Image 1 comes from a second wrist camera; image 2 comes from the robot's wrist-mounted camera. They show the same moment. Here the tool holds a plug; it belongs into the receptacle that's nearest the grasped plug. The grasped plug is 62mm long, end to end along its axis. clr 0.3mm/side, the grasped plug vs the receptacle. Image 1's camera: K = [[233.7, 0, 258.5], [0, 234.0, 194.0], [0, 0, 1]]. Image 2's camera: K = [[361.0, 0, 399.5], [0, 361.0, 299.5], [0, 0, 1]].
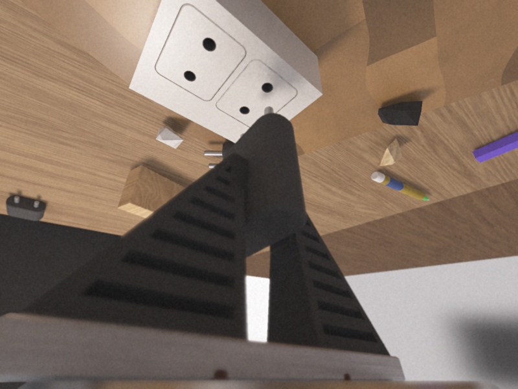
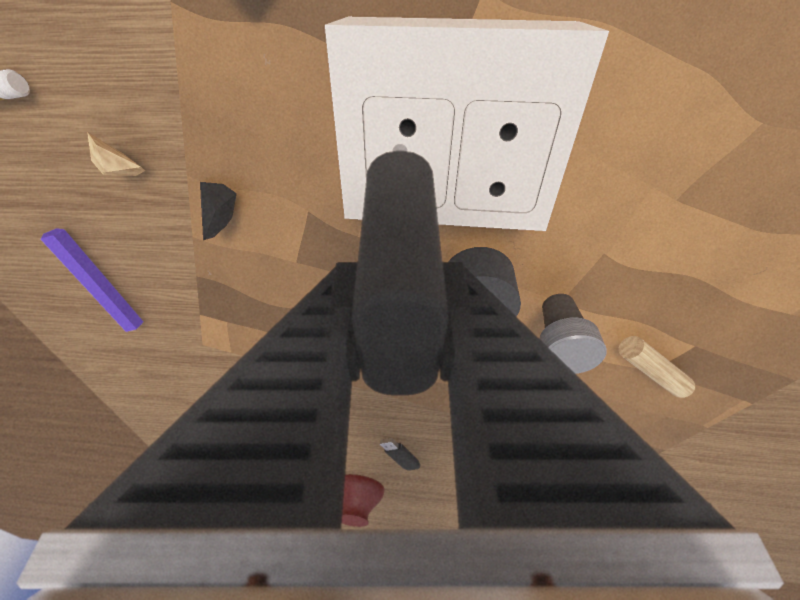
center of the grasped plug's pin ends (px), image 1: (256, 123)
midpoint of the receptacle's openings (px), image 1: (255, 99)
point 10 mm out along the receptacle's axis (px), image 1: (254, 113)
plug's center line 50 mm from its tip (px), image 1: (254, 206)
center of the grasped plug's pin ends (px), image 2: (400, 179)
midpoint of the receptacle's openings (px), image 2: (407, 157)
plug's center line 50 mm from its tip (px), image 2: (400, 308)
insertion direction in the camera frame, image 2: [0.11, -0.66, 0.74]
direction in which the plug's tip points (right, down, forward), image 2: [0.00, -0.78, 0.63]
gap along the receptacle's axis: 17 mm
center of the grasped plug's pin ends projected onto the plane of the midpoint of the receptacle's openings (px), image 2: (405, 159)
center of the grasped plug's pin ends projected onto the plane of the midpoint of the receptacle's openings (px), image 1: (257, 99)

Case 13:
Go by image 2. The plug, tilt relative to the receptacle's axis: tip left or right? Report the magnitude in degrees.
left, 8°

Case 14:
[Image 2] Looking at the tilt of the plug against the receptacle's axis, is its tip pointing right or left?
left

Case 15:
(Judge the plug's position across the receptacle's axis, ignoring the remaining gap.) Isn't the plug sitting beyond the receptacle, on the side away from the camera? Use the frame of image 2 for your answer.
Yes

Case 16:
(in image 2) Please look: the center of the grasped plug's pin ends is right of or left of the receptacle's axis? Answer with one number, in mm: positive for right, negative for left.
0

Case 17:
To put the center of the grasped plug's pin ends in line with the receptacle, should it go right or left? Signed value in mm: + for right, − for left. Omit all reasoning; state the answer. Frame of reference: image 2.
0

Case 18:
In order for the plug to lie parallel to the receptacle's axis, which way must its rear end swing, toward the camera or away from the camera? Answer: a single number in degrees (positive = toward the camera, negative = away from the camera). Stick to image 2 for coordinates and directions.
8

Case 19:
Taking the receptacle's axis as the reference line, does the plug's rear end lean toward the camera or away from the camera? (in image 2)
away

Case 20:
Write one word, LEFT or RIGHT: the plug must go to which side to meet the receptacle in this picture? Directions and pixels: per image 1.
LEFT

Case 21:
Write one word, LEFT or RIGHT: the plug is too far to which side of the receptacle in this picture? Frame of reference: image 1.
RIGHT

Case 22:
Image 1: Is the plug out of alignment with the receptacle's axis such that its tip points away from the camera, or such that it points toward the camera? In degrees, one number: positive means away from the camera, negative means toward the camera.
11

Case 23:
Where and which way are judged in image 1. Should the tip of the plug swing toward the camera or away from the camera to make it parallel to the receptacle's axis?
toward
